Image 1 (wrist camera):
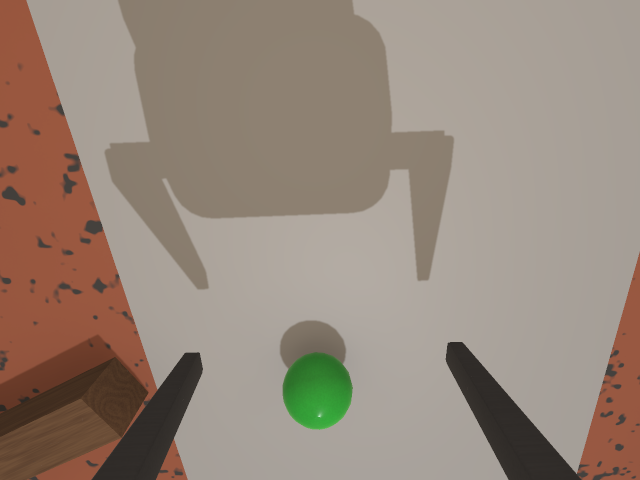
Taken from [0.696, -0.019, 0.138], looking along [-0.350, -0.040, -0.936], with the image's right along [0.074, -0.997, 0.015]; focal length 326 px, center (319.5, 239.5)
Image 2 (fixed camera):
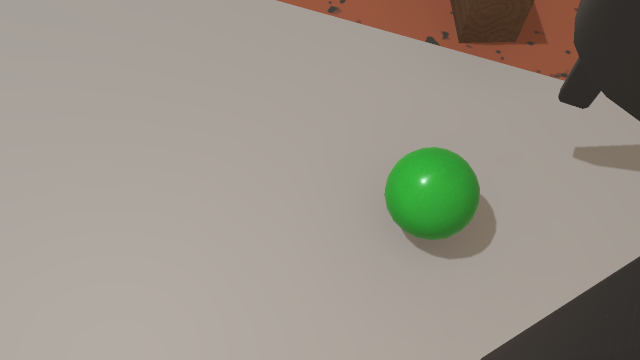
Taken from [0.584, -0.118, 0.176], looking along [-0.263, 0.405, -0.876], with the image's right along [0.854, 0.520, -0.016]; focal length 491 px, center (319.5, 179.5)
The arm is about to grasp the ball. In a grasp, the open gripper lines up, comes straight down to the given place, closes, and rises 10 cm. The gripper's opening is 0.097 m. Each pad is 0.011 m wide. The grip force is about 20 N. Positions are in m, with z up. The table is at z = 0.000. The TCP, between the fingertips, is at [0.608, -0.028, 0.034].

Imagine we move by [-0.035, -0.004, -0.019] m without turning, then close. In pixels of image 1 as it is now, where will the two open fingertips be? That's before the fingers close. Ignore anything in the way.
[227, 392] and [425, 384]

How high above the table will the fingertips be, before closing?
0.015 m

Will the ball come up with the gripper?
Yes
